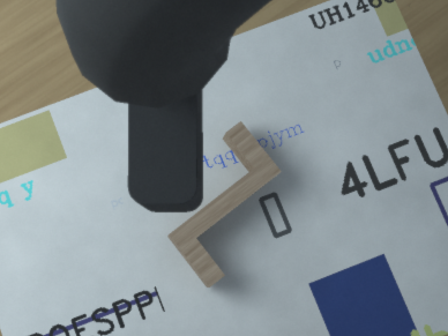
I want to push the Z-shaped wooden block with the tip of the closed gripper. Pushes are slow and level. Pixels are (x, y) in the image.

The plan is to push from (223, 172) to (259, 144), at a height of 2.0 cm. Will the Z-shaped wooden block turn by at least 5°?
Yes.
